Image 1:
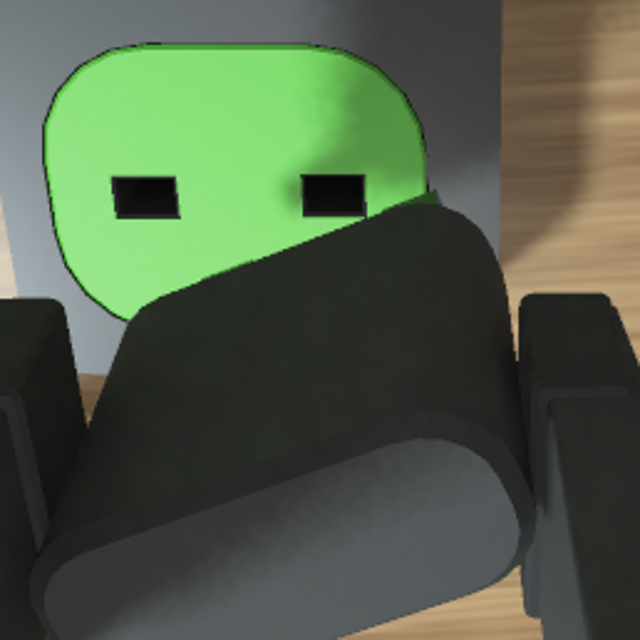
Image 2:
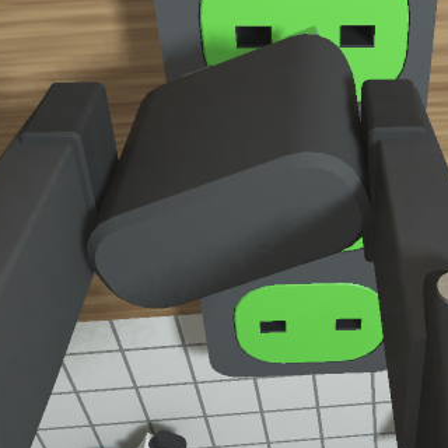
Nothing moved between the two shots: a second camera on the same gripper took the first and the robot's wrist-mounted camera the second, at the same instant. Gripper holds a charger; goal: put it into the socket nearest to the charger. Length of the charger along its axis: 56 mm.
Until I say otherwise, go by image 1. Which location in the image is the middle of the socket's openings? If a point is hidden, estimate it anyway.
(240, 196)
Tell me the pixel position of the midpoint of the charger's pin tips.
(324, 247)
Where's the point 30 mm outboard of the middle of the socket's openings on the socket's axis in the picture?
(204, 298)
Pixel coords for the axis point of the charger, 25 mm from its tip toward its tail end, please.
(309, 362)
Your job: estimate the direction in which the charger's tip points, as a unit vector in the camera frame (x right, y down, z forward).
[-0.07, -0.54, 0.84]
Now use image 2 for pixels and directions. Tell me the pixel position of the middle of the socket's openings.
(305, 36)
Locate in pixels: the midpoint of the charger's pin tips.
(252, 58)
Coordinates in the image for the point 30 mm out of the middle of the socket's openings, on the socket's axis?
(306, 116)
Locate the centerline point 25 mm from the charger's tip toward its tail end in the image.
(243, 122)
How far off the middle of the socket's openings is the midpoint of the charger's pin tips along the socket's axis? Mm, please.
12 mm
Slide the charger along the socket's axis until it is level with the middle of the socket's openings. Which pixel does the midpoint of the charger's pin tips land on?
(255, 29)
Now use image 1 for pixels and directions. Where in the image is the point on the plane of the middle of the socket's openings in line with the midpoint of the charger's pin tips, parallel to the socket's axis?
(330, 211)
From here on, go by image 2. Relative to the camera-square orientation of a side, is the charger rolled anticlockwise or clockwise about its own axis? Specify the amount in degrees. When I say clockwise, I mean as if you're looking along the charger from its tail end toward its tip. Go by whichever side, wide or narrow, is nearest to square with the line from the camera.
32° anticlockwise
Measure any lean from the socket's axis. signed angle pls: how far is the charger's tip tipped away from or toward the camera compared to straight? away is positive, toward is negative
+4°
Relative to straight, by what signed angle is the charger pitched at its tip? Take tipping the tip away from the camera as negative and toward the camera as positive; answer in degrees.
-4°
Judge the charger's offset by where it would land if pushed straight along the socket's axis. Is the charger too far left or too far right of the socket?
left
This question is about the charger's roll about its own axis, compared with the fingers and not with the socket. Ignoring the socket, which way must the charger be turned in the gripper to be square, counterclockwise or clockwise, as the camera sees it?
It must be turned clockwise in the gripper.
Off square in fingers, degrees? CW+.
-22°
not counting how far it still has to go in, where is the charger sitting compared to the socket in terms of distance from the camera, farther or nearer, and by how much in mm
nearer, 1 mm
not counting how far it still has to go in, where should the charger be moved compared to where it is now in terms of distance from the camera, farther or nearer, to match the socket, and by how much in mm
farther, 1 mm
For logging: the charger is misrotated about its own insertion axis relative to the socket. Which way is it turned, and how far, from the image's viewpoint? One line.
counterclockwise 22 degrees
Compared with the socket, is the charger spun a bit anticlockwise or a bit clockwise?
anticlockwise
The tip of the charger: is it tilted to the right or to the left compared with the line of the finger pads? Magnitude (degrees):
0°
